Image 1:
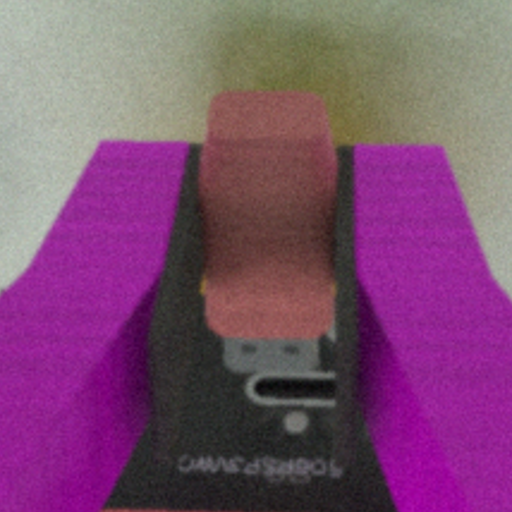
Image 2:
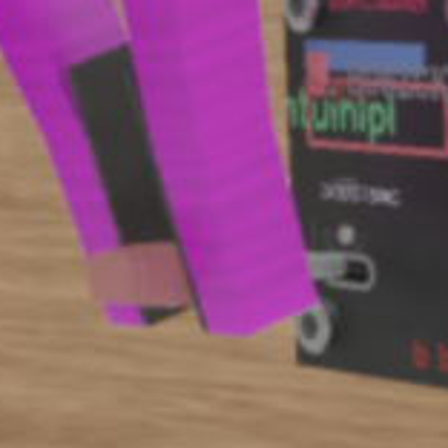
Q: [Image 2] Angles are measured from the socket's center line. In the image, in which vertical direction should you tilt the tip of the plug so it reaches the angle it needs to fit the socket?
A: Up
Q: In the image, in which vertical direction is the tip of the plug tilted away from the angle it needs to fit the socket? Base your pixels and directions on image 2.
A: Down
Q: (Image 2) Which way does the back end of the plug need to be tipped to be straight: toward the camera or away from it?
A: The back end needs to be tipped toward the camera.
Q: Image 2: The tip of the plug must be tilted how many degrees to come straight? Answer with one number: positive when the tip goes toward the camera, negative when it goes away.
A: -2°
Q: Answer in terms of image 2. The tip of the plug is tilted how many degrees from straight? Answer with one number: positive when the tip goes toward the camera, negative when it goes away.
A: +2°
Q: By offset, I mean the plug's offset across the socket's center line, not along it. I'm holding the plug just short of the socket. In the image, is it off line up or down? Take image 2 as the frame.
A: up
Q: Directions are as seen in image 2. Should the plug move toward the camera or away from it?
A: away
